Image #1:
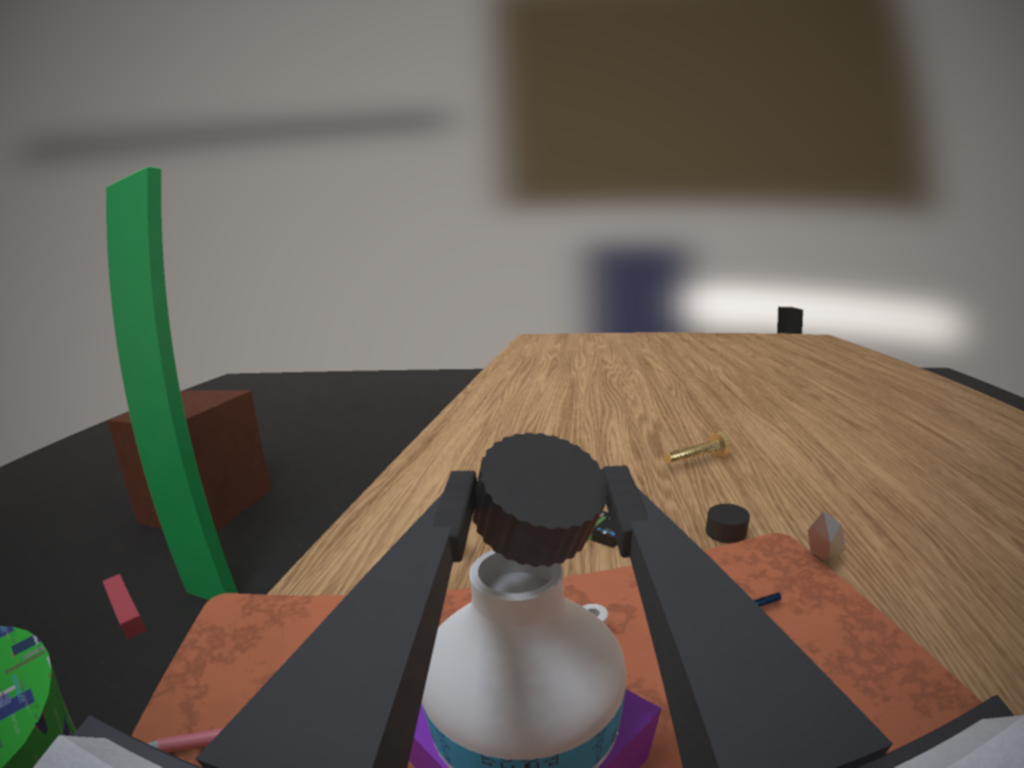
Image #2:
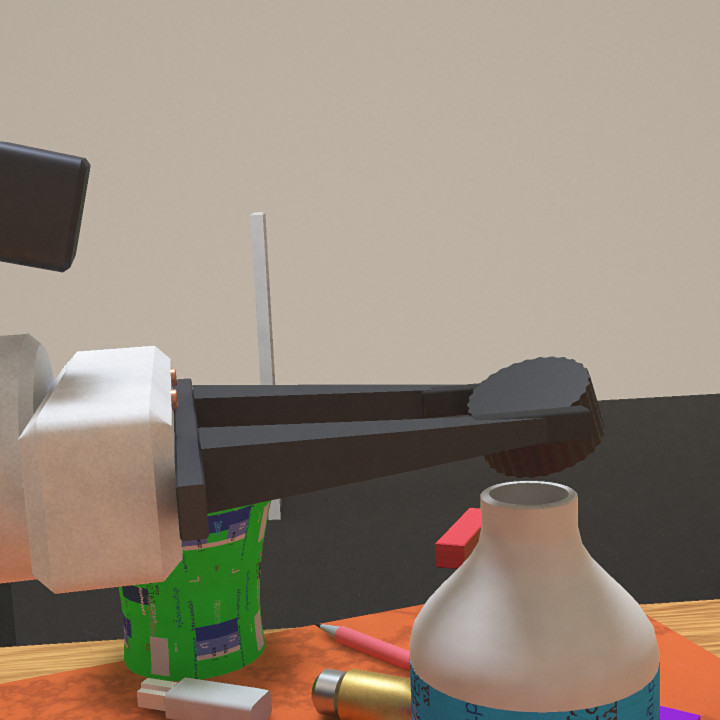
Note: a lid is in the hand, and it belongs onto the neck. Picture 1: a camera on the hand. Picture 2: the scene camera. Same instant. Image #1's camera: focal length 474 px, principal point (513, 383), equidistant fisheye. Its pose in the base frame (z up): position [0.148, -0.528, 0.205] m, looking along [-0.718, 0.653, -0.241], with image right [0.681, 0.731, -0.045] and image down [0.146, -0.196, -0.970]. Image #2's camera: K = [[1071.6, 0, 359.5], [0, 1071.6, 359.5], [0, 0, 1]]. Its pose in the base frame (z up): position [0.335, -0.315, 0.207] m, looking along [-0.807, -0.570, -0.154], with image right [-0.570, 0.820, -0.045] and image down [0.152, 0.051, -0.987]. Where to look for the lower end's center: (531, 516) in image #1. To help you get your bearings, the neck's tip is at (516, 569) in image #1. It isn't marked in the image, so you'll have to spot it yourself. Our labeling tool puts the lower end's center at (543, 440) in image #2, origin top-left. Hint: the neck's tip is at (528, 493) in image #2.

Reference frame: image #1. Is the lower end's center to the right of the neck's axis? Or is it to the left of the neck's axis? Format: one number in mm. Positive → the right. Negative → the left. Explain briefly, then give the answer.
Lower end at (531, 516), neck at (516, 569)
Gap along the axis ≈ 16.8 mm
Pushed straight on, it lands at (533, 563)
Its miss has a component of 17.5 px to the right
Scale that way ≈ 3.33 px/mm
Offset = 17.5 / 3.33 = 5.3 mm
So: 5.3
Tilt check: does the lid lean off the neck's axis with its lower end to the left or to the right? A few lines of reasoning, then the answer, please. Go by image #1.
Lower end at (531, 516)
10 mm back along its center line: (539, 494)
If it were straight, that would be at (530, 485)
The difference has a component of 8.1 px to the right
At about 3.62 px/mm, that's 8.1 / 3.62 = 2.2 mm
Its top leans asin(2.2 / 10) = 13° that way, so its lower end points to the left
So: left
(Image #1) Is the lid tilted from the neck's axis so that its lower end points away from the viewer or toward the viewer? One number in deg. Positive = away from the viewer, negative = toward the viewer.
21
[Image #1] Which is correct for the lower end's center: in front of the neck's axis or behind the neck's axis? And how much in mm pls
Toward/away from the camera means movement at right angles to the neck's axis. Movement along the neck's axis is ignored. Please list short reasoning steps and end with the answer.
Image #1: lower end at (531, 516), neck at (516, 569)
Image #2: lower end at (543, 440), neck at (528, 493)
Let g be the gap along the axis, d the offset away from image #1's camera, and s the offset to the right in image #1
s ≈ 5.3 mm
In image #1 it looks 15.2 mm out along the axis: 0.81 g + 0.59 d - 0.01 s = 15.2
In image #2 it looks 4.6 mm across the axis (right is positive): 0.93 d + 0.36 s = 4.6
Solving: g = 16.7 mm, d = 2.9 mm
So: 2.9 mm behind
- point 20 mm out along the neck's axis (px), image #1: (513, 512)
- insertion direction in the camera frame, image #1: [0.04, 0.97, 0.24]
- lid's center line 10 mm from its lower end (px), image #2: (534, 411)
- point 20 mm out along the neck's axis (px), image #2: (527, 426)
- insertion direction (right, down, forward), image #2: [0.05, 0.99, 0.15]
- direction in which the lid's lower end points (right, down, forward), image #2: [0.34, 0.84, 0.43]
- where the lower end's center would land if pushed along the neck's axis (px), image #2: (544, 497)
